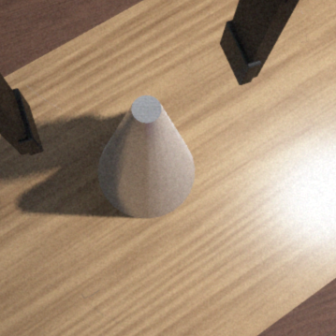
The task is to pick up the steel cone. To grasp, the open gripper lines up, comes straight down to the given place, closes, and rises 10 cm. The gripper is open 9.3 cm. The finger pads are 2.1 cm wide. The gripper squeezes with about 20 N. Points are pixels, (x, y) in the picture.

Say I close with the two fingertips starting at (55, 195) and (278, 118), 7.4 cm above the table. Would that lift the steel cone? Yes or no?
No
